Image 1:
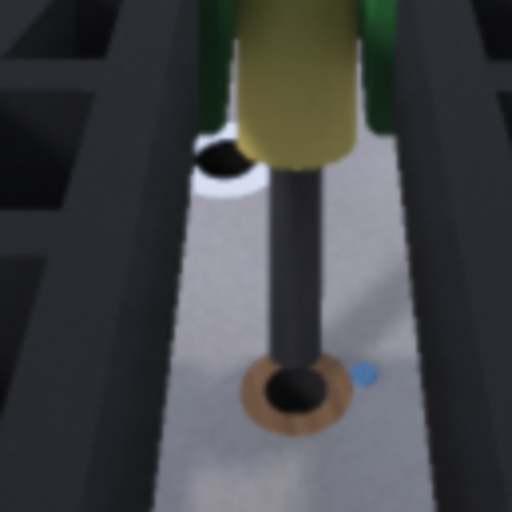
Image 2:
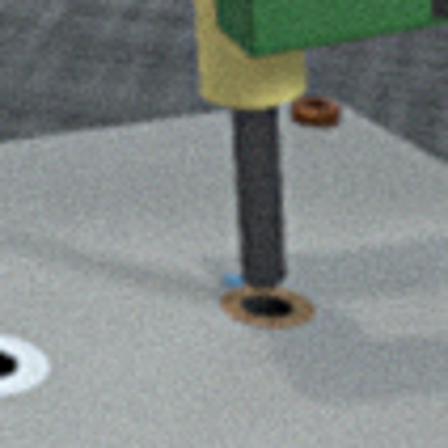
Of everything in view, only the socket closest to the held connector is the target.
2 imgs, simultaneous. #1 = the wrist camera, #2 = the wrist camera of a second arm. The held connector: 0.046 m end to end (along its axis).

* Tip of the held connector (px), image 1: (295, 359)
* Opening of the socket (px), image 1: (296, 390)
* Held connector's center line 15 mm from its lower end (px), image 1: (296, 175)
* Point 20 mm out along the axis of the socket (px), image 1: (291, 169)
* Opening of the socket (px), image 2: (267, 306)
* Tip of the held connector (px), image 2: (264, 282)
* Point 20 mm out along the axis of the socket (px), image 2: (291, 89)
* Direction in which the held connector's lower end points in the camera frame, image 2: [0.08, 0.91, 0.41]
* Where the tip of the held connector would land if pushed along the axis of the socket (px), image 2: (261, 307)
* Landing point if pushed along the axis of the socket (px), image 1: (295, 384)
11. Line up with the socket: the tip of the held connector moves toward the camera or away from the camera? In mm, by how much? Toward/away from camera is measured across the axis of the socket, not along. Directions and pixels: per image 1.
0.6 mm toward
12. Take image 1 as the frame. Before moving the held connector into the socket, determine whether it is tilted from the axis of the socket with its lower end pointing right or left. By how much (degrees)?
1° left
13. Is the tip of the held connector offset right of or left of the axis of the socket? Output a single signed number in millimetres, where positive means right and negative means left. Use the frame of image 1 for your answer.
0.0
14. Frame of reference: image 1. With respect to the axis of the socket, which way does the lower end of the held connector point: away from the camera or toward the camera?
Toward
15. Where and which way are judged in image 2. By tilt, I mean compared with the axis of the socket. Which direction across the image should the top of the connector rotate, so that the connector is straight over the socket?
Right
